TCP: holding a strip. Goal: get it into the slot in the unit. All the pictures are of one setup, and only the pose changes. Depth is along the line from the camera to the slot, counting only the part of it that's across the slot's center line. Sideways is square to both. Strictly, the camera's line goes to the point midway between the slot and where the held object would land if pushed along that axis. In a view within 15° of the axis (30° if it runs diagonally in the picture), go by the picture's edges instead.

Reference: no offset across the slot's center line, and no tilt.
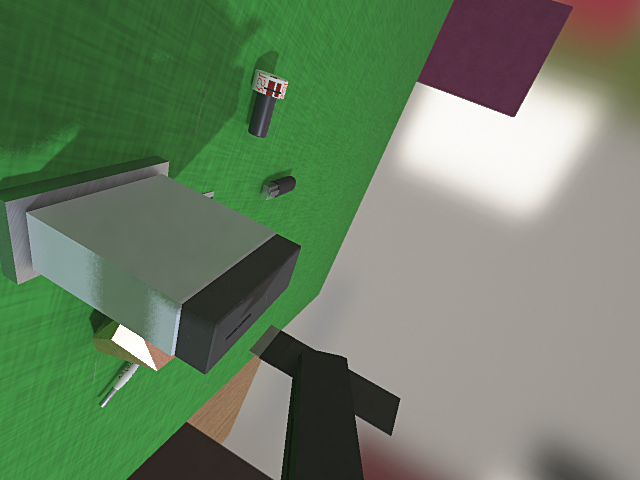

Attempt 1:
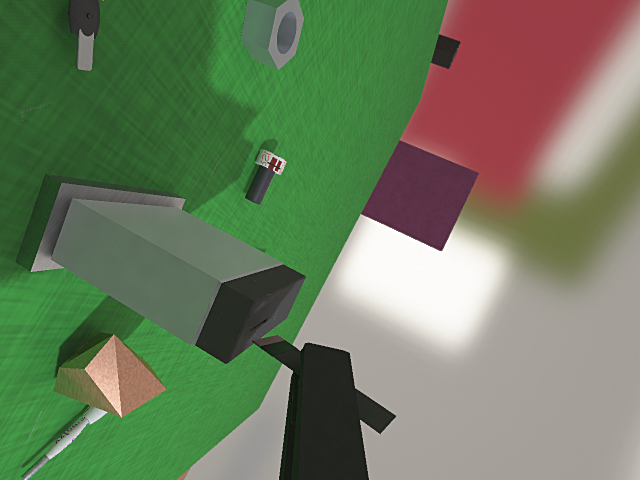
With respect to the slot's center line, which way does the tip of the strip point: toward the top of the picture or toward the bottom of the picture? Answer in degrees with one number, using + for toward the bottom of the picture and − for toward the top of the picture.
-4
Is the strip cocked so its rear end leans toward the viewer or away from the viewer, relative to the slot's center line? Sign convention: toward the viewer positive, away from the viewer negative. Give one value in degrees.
17
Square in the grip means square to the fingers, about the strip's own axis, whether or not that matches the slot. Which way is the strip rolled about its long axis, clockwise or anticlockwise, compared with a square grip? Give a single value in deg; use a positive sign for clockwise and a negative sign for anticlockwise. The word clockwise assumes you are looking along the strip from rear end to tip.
22
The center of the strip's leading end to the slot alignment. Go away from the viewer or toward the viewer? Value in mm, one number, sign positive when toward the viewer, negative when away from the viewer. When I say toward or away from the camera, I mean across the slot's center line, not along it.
2.2
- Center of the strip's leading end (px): (265, 338)
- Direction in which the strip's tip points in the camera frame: [-0.79, -0.37, 0.49]
